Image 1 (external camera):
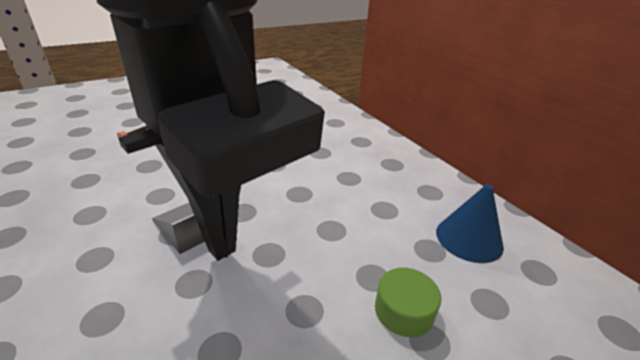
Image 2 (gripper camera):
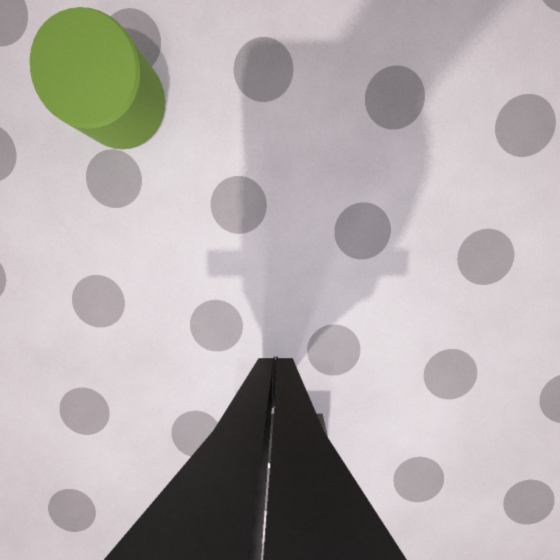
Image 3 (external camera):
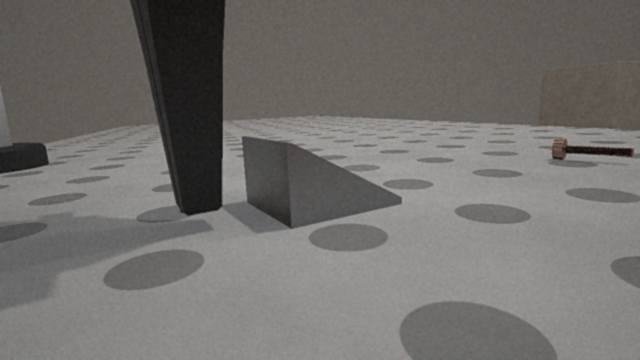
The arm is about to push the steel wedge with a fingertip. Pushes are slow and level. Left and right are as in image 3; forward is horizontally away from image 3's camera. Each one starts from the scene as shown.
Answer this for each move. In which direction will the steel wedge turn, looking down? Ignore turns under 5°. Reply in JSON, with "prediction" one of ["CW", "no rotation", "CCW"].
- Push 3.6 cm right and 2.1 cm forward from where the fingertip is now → {"prediction": "no rotation"}
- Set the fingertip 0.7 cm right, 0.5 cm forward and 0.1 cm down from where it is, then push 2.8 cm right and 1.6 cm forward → {"prediction": "no rotation"}
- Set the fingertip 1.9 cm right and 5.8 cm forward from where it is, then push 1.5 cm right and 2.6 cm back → {"prediction": "no rotation"}
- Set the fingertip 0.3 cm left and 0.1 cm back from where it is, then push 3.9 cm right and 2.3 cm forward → {"prediction": "no rotation"}
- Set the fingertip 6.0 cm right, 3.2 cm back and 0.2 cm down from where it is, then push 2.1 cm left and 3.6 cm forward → {"prediction": "CW"}
